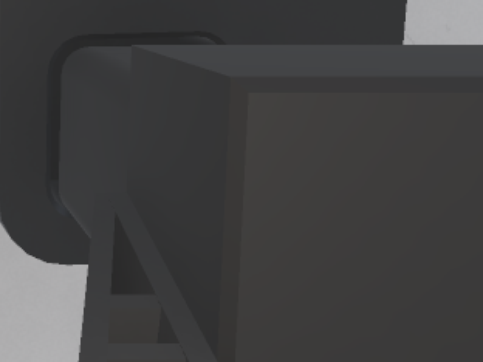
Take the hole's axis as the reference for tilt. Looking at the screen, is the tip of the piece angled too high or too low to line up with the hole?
Too low
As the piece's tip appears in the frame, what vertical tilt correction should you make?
Tip tilted up
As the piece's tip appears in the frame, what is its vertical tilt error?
Tip tilted down
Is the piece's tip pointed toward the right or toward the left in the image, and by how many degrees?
Toward the right, 5°
